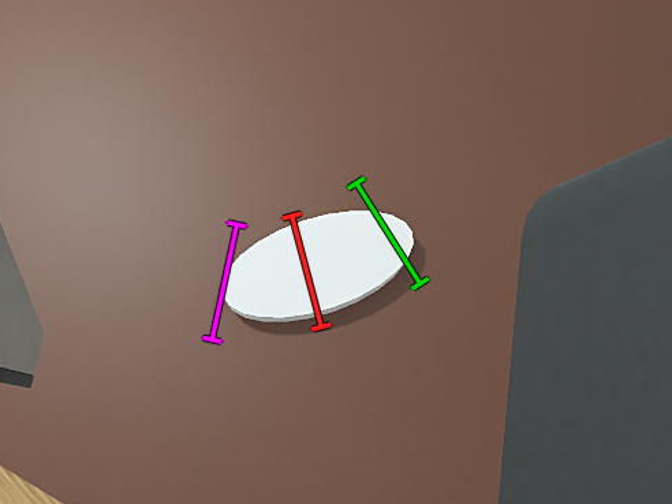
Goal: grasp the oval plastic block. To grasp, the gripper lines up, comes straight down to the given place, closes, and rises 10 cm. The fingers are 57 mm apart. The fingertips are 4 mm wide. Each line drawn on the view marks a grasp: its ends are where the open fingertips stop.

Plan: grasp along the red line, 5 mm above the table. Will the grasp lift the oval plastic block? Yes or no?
Yes
